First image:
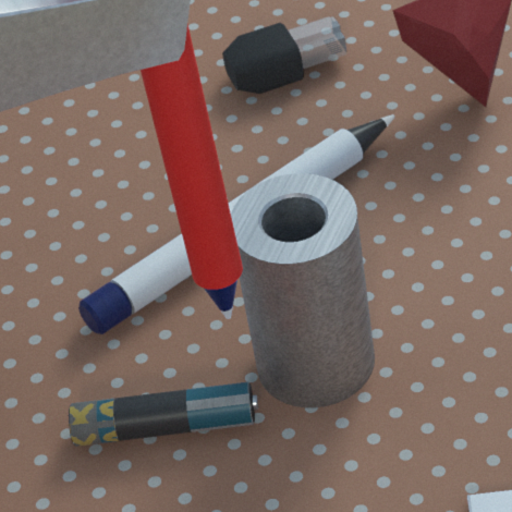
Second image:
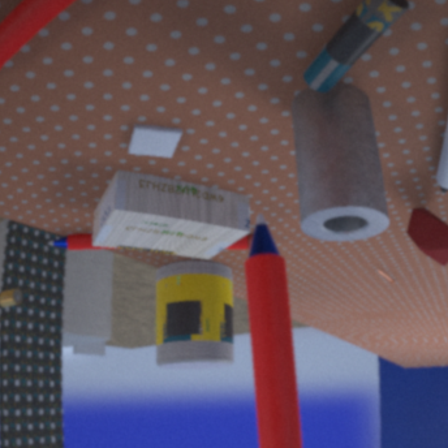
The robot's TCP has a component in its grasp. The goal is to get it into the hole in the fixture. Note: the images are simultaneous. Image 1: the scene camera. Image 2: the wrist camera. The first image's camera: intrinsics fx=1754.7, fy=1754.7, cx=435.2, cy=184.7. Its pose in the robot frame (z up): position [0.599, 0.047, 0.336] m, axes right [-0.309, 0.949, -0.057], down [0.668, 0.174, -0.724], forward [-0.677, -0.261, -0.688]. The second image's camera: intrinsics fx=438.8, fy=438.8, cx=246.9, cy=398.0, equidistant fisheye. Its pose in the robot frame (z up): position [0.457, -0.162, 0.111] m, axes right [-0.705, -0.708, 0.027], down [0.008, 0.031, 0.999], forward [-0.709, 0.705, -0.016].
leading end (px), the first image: [228, 317]
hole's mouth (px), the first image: [293, 217]
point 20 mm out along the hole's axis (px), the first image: [283, 154]
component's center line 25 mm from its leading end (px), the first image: [208, 231]
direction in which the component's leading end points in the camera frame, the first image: [0.09, 0.75, 0.65]
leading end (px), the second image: [260, 214]
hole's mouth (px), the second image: [345, 225]
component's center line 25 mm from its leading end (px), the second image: [268, 303]
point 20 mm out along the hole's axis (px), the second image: [349, 281]
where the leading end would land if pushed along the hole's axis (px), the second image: [258, 186]
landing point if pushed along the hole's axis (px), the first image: [234, 344]
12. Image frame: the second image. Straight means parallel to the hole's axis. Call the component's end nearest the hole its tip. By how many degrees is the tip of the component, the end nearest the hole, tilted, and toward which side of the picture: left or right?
3° to the left
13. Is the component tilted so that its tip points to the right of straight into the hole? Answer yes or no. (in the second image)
no
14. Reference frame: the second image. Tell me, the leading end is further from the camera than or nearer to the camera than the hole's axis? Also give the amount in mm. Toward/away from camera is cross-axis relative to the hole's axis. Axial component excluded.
nearer, 31 mm
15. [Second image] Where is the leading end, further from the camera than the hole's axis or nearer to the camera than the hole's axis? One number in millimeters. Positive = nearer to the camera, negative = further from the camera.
+31
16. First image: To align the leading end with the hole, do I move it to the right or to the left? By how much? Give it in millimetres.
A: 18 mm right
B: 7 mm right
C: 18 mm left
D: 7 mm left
A
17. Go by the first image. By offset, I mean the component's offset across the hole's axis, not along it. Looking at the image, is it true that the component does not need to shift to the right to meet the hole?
No
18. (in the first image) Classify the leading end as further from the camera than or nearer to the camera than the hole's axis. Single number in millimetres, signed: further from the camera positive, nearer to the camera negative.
-36
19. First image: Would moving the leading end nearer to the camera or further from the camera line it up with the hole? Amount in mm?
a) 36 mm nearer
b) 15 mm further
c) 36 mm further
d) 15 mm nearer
c
